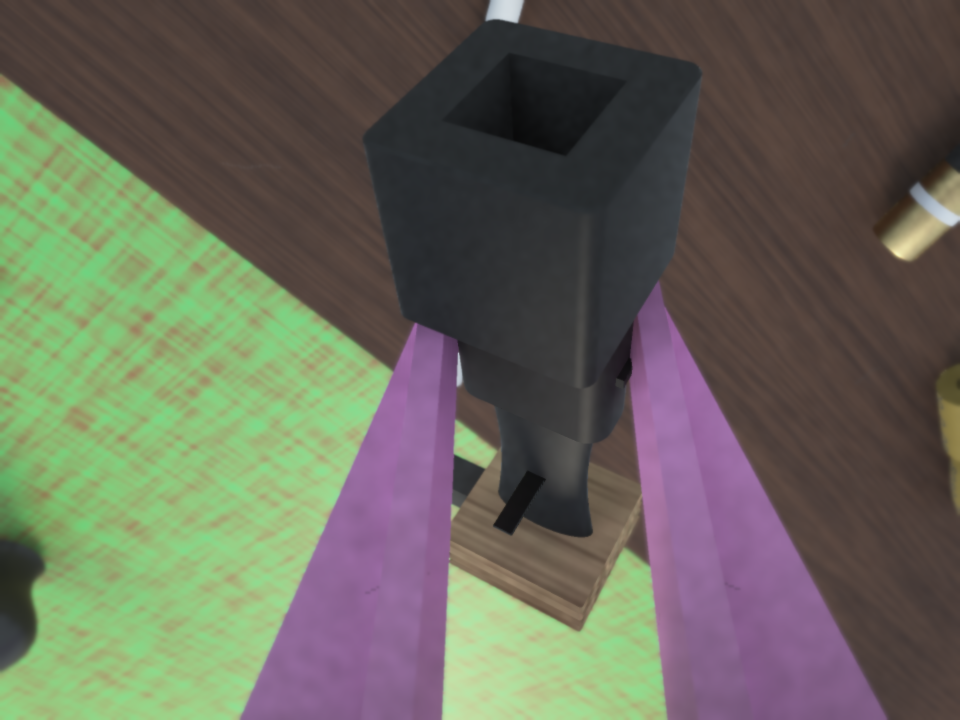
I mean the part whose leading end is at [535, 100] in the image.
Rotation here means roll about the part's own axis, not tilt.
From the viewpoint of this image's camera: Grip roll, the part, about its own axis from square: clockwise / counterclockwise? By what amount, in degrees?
Clockwise, 29 degrees
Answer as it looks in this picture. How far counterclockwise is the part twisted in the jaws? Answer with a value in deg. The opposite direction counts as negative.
-29
